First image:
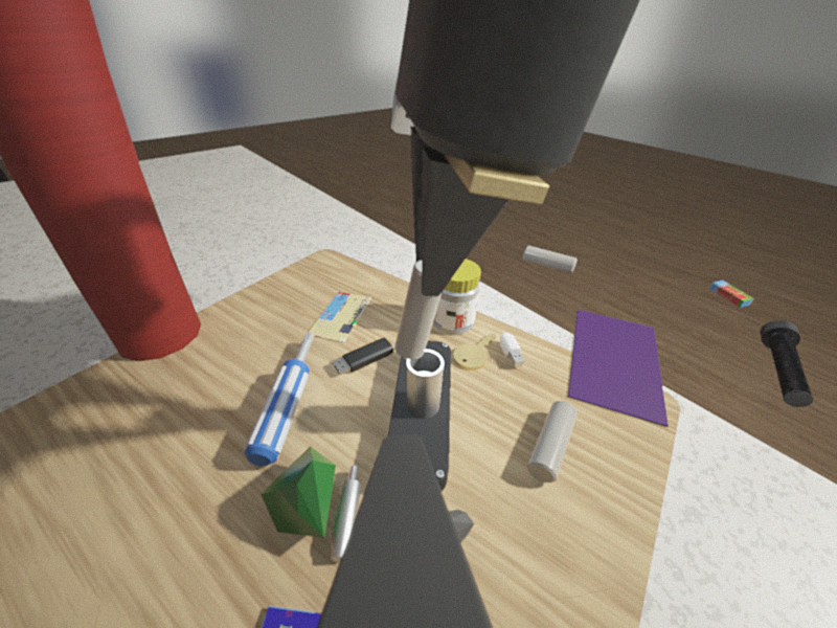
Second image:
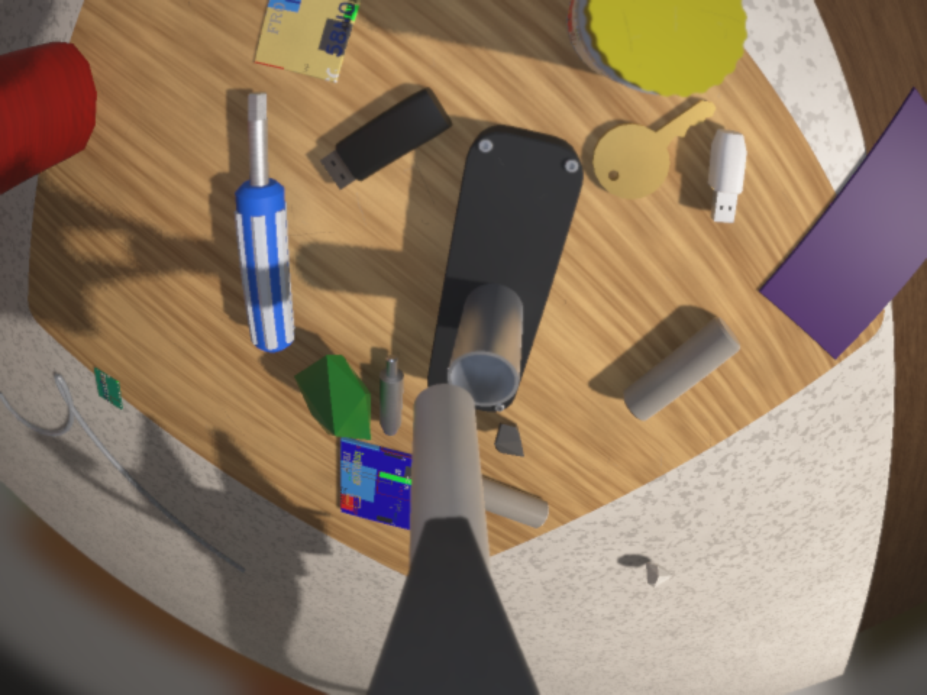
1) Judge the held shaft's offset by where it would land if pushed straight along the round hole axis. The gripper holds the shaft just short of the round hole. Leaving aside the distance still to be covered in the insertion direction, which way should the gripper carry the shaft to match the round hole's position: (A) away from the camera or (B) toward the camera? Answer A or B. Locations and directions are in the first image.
A
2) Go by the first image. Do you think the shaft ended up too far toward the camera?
Yes
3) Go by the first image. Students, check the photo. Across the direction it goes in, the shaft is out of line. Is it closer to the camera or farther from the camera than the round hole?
Closer
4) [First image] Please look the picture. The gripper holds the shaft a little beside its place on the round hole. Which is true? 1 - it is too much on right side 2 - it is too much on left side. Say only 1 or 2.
2
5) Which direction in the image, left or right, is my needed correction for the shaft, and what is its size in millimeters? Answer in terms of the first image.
Right, 10.2 mm
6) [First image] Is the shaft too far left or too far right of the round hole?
left
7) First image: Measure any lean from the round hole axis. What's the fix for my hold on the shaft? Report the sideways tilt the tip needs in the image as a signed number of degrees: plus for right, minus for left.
10°
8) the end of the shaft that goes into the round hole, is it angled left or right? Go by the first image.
left
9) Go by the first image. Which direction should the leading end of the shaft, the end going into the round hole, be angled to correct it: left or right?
right
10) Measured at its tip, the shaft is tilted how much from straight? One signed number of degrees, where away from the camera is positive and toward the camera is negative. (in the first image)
-2°
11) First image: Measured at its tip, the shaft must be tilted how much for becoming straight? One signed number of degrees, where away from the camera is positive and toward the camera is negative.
+2°
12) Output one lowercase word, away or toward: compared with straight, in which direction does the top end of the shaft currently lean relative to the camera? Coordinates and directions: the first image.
away
